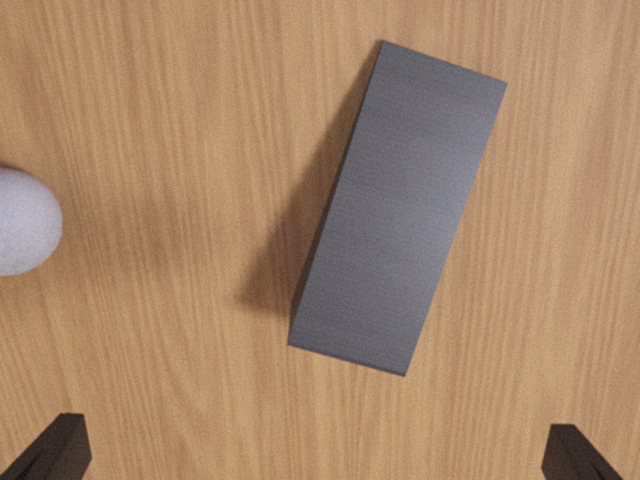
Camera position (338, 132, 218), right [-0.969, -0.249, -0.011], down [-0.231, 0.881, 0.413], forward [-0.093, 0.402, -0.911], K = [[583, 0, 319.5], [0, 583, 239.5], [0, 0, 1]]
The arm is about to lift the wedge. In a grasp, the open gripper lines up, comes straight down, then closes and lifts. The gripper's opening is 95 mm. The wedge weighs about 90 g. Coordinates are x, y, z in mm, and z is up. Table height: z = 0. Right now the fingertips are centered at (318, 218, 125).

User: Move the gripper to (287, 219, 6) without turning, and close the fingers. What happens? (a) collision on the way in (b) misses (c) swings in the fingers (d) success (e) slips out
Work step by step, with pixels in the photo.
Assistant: Open fingertips: (276, 237) and (514, 243)
Their height above the table: 6 mm
Way in: clear.
The fingers overlap it by 20 mm from their tips.
Width at the pads: 52 mm
Once gripped, the pads press on it about 15° from head-on.
Weight: about 90 g
Center of mass: (378, 246), 1 mm horizontally from the middle of where it's gripped
The pads can hold that.
Answer: d

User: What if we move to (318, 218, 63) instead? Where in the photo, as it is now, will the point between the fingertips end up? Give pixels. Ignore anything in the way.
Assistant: (319, 293)

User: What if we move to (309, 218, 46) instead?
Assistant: (346, 274)

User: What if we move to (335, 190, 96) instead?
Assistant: (275, 245)
